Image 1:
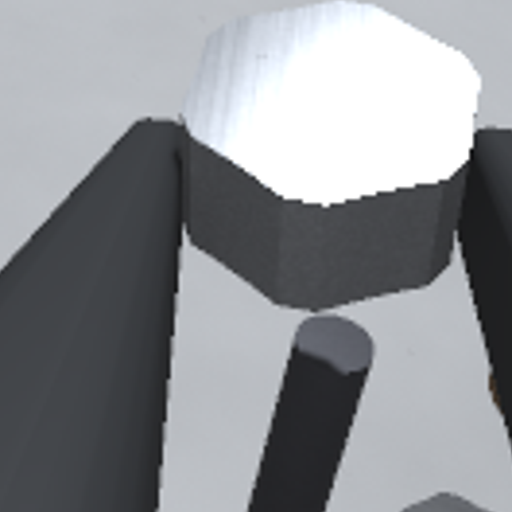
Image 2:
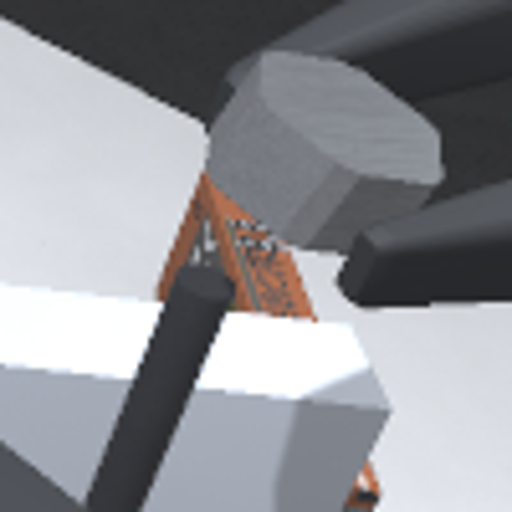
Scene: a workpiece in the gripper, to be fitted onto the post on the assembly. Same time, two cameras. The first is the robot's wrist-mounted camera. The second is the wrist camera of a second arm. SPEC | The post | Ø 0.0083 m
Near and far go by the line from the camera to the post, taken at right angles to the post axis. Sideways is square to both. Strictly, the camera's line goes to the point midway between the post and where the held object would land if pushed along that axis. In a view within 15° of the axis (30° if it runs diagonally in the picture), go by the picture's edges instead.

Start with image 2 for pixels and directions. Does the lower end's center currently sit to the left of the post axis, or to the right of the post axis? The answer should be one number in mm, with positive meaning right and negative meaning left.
6

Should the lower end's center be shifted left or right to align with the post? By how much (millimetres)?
Left, 6 mm

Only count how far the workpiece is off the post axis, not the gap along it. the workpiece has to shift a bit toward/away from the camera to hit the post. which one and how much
away, 2 mm

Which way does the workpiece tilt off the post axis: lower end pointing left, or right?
Left
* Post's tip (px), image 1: x=335, y=342
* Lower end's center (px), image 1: x=323, y=202
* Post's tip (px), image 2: x=206, y=281
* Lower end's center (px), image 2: x=292, y=191
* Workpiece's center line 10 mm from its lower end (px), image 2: x=335, y=135
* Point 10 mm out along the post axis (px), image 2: x=230, y=223
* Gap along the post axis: 19 mm
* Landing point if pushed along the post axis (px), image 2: x=244, y=302
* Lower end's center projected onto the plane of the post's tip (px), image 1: x=283, y=351

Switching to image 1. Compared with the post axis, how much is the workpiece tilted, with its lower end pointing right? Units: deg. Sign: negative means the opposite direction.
7

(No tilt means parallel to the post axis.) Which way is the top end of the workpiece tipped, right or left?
It's tipped left.
